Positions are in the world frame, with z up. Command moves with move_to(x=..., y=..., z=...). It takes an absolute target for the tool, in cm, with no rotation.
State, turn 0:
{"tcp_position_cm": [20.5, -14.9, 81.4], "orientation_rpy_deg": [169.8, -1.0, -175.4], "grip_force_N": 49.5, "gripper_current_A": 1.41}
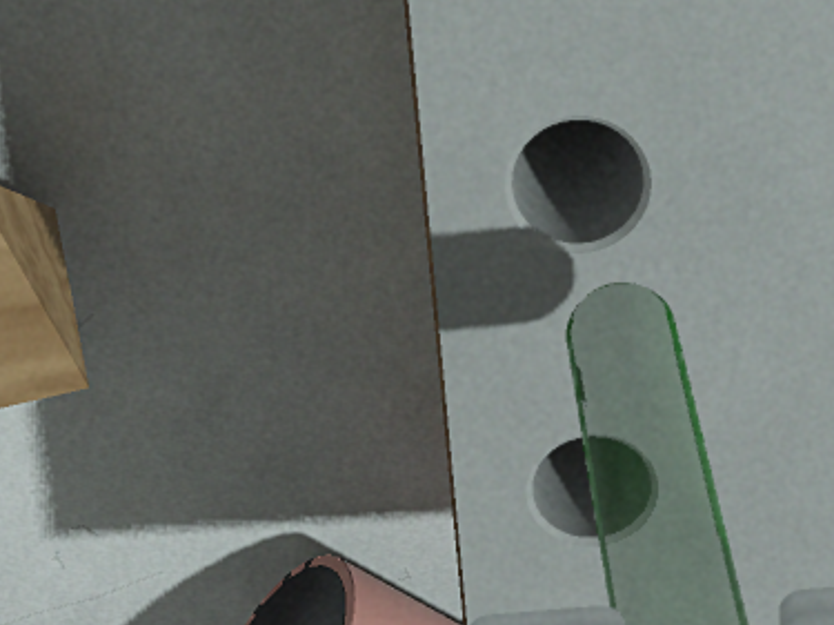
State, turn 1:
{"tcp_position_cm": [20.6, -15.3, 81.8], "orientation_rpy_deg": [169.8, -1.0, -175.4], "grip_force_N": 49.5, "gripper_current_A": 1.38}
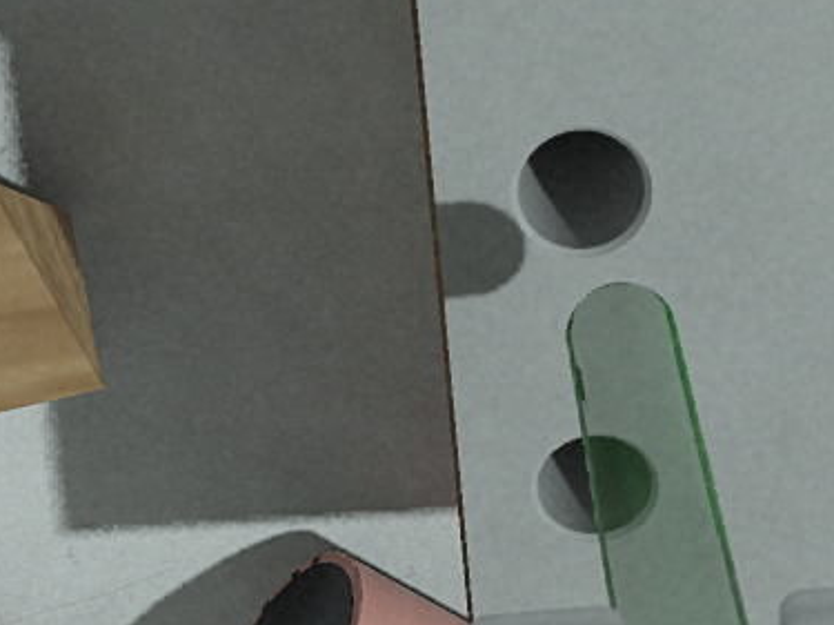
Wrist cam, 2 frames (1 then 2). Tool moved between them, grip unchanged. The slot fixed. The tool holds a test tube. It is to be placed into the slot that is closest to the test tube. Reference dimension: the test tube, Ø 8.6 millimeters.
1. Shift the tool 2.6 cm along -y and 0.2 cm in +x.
move_to(x=20.8, y=-17.9, z=81.8)
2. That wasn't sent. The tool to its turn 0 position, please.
move_to(x=20.5, y=-14.9, z=81.4)
